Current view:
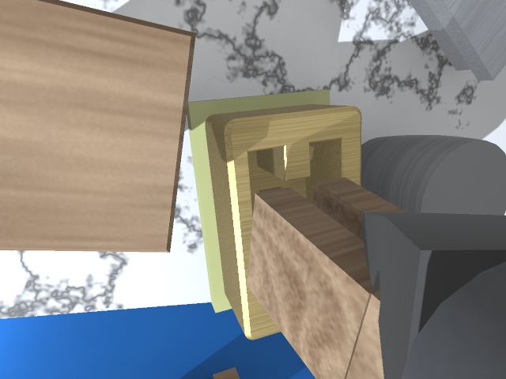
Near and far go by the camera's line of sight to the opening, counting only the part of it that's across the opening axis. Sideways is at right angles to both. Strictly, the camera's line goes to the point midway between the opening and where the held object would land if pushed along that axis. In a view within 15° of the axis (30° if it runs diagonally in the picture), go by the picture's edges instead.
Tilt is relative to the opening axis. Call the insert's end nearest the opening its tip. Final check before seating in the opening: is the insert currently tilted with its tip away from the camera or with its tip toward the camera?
It is tilted with its tip 16° toward the camera.
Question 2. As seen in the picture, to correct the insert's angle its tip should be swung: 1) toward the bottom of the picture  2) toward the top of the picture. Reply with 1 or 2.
1
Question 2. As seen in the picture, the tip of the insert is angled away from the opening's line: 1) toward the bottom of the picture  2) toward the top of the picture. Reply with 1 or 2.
2
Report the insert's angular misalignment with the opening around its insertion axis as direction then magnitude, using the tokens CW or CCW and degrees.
CW 4
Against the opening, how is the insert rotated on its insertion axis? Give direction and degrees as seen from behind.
Clockwise 4°
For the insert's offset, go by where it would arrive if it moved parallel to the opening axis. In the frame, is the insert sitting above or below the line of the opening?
Below
